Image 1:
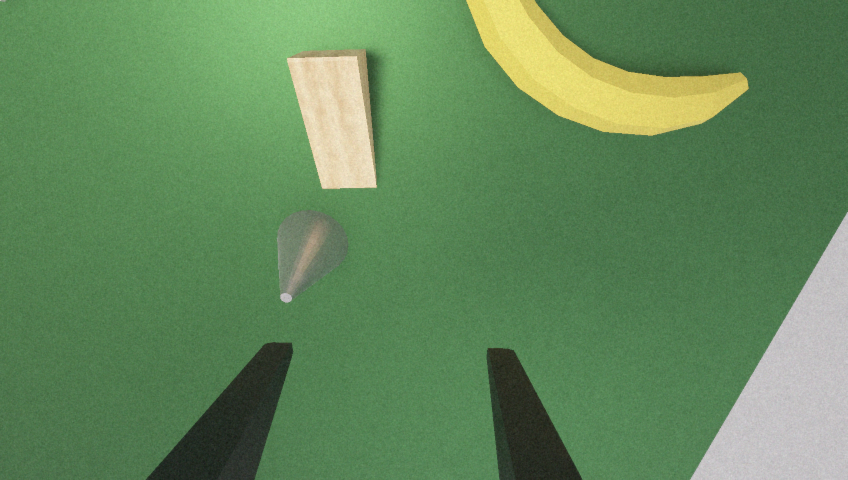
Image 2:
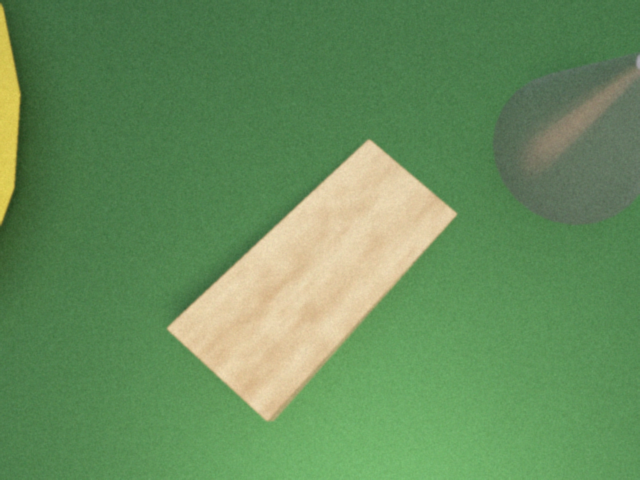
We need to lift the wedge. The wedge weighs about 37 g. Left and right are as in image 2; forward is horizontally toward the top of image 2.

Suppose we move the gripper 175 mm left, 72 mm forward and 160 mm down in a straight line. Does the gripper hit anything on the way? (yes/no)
no
